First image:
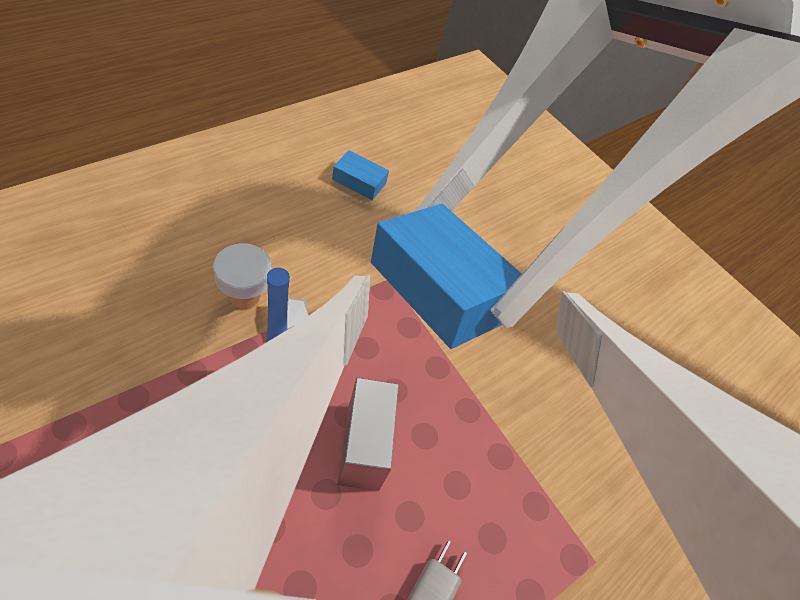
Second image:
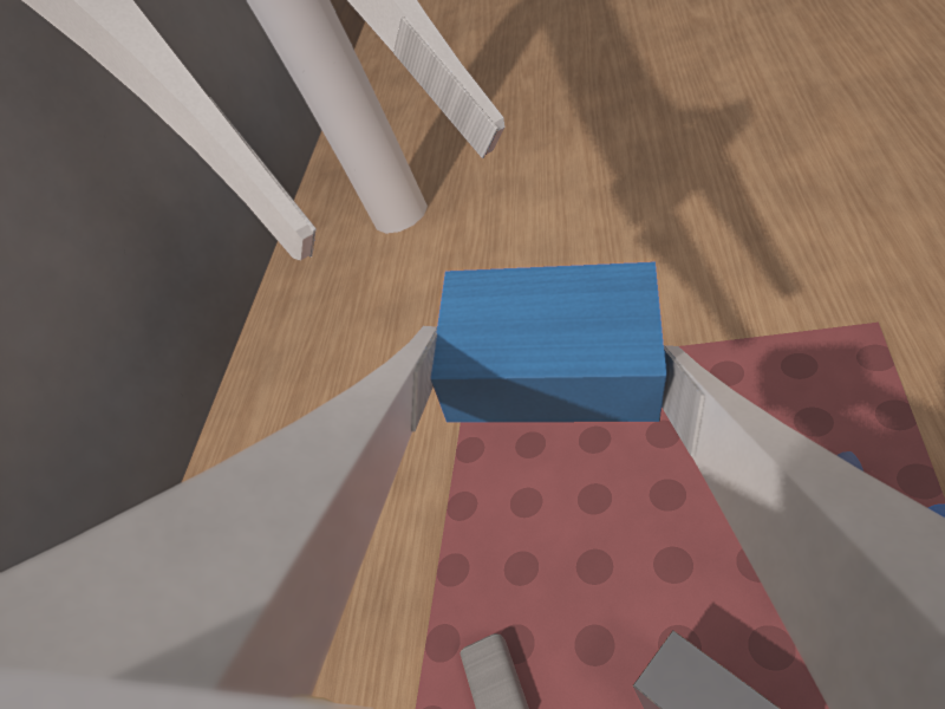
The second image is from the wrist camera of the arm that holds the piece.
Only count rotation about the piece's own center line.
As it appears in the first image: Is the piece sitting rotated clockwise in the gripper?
Yes

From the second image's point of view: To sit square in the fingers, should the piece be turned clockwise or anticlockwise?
Clockwise

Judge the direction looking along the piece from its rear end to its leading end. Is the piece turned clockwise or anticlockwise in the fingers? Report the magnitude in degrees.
Anticlockwise, 9°
